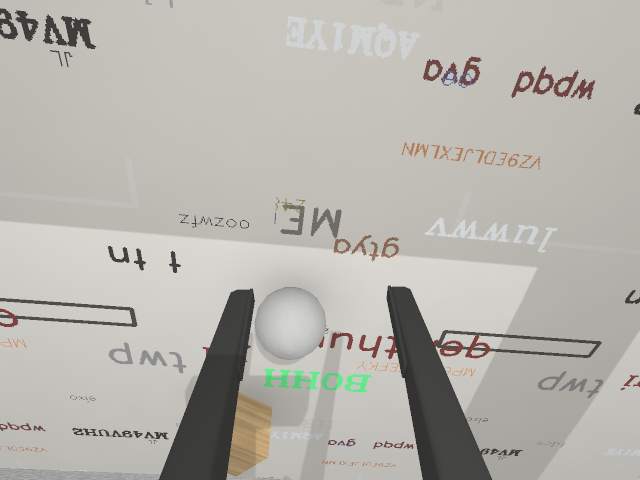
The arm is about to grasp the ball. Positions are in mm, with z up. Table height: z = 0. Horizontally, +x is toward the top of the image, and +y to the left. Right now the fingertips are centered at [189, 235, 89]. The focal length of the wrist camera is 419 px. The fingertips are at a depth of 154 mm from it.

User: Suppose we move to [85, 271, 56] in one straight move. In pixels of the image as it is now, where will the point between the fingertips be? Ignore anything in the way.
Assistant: [258, 385]

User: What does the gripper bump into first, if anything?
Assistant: Nothing
